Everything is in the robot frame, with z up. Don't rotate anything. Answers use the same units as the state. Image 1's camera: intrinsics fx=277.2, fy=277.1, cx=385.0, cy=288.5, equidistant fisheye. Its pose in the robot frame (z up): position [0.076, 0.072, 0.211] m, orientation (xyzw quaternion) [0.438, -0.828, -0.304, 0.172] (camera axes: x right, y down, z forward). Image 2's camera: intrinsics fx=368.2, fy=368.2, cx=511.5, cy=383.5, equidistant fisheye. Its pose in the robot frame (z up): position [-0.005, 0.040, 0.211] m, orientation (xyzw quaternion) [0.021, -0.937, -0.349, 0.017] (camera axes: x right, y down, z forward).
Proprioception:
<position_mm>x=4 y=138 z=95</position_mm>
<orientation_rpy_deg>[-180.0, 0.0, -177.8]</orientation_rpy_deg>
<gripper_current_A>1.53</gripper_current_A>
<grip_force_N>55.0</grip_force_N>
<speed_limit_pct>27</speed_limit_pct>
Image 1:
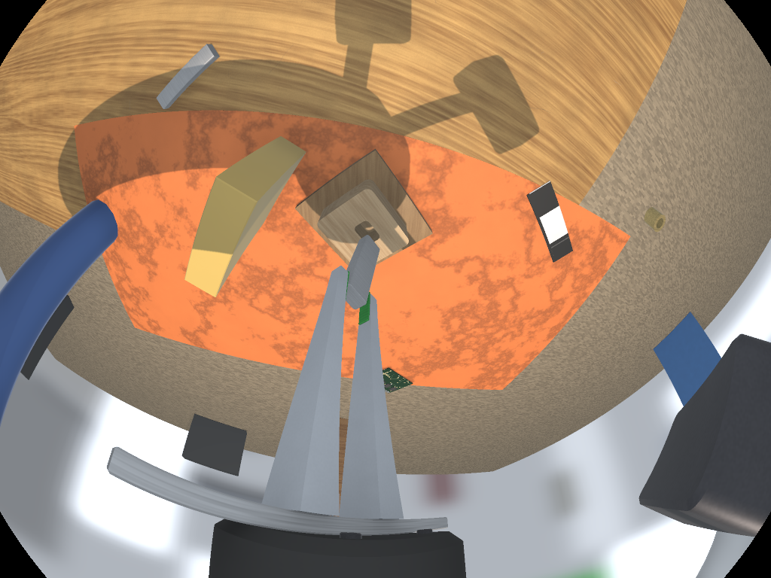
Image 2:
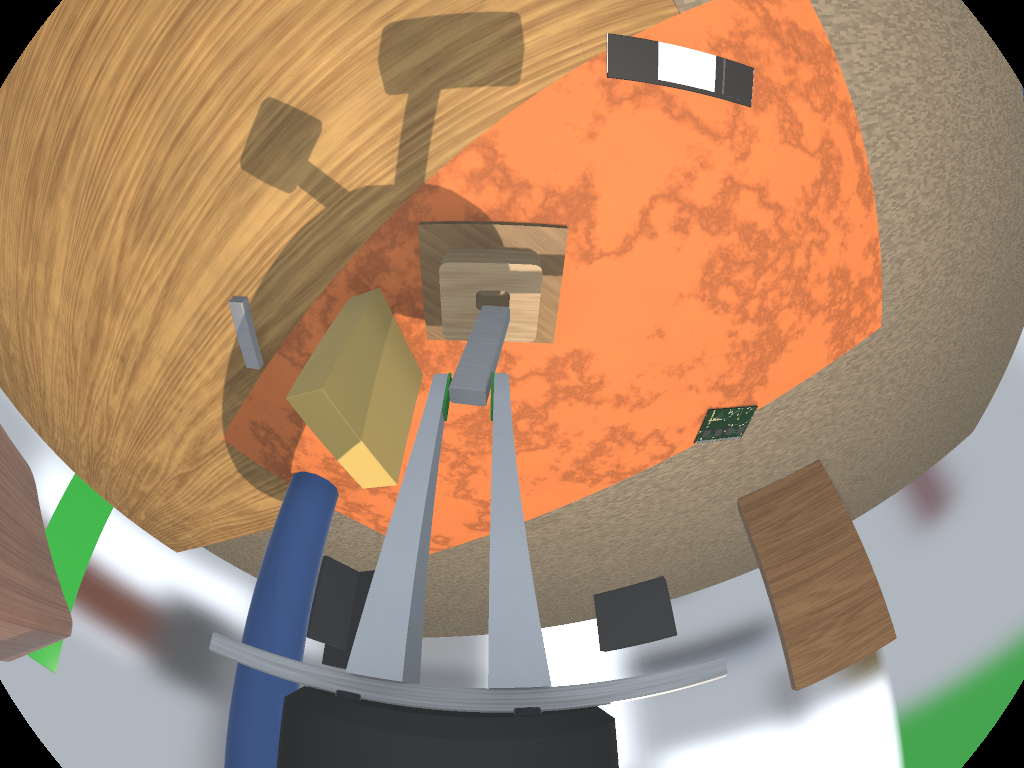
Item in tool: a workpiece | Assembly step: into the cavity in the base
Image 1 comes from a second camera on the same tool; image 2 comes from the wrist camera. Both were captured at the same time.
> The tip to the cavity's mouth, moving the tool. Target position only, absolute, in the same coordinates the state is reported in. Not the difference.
x=6 y=139 z=79
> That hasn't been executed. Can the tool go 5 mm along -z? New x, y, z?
x=4 y=138 z=90
